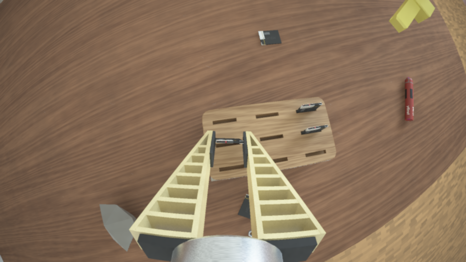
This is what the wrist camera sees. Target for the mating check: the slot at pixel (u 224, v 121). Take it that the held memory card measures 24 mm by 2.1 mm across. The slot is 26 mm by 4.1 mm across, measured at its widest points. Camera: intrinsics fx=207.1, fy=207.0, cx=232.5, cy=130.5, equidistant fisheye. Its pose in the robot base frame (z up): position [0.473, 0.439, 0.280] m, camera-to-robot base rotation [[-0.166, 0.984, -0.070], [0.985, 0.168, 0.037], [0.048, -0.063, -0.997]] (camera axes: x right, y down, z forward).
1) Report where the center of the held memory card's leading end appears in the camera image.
(227, 139)
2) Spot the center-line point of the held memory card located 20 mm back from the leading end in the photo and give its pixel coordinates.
(228, 140)
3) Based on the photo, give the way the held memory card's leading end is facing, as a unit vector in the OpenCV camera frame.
[-0.10, -0.03, 0.99]
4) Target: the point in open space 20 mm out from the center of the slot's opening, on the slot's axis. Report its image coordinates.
(224, 115)
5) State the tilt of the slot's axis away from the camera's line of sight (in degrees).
16
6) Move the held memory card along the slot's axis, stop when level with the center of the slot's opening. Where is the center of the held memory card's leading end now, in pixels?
(227, 140)
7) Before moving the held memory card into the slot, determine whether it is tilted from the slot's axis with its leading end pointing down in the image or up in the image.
Up
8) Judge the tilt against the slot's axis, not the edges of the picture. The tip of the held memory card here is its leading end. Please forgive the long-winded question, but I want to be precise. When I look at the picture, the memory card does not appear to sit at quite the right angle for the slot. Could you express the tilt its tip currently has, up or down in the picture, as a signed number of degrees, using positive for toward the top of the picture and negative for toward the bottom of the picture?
+15°
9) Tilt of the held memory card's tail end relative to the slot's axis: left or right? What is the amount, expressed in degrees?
5° right
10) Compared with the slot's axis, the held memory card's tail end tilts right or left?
Right
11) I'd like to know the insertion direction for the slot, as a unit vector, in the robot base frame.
[0.16, 0.05, -0.99]
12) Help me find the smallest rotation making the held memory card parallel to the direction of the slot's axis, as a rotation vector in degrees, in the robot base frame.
[7, -14, 0]
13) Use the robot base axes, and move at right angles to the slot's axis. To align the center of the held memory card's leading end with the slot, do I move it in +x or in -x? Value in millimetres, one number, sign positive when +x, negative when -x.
-20.6
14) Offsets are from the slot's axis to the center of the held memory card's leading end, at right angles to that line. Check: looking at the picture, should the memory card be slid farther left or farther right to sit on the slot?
Farther left
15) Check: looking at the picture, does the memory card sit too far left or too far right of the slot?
Too far right
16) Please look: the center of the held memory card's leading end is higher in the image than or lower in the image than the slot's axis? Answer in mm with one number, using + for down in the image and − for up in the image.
21.6
